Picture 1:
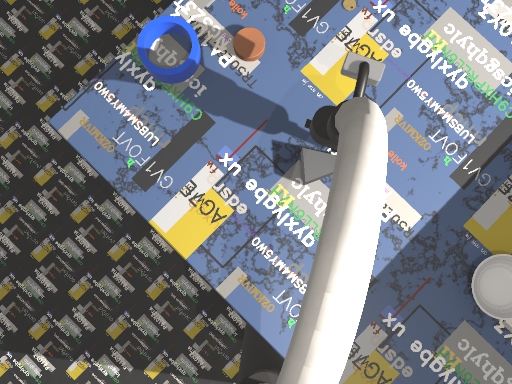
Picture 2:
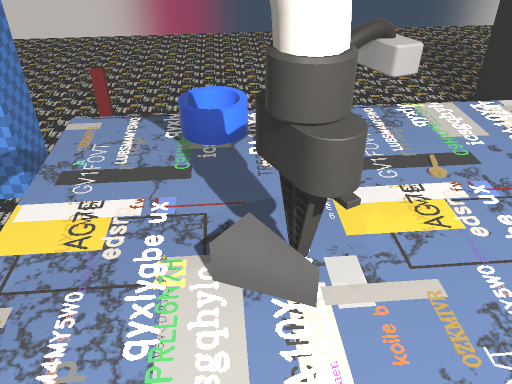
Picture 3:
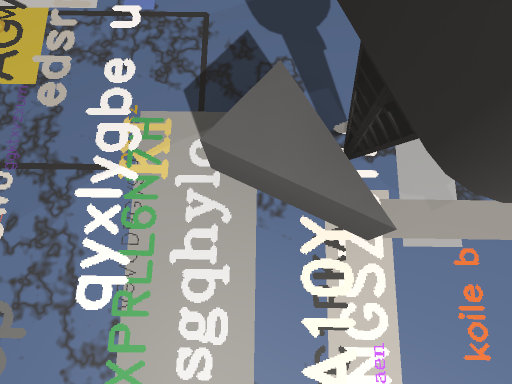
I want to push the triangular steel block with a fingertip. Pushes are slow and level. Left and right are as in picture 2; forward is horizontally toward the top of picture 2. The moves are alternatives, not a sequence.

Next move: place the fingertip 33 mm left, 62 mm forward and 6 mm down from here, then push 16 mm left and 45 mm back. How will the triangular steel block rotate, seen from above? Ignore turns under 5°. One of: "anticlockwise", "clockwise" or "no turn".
anticlockwise

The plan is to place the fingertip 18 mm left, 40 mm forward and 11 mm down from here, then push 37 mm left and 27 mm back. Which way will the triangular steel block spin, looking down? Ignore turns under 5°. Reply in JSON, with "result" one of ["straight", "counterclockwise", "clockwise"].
{"result": "counterclockwise"}

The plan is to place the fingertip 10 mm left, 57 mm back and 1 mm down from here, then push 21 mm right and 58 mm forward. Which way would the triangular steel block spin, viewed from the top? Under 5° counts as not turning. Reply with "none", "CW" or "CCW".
CCW

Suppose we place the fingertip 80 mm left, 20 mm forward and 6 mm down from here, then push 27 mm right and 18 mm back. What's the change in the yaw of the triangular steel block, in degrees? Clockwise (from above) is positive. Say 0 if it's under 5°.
0

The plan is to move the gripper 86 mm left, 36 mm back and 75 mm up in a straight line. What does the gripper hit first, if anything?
The triangular steel block

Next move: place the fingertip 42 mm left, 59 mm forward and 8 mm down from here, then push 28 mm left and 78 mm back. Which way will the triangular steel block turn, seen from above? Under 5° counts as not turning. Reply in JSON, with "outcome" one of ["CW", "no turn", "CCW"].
{"outcome": "CCW"}

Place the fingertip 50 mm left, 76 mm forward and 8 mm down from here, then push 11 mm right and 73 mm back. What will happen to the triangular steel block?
It slides along with almost no turn.

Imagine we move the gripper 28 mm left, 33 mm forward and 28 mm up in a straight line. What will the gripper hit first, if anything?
Nothing

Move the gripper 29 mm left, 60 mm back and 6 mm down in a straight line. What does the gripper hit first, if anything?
The triangular steel block

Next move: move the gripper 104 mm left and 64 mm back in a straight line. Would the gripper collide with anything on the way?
Yes
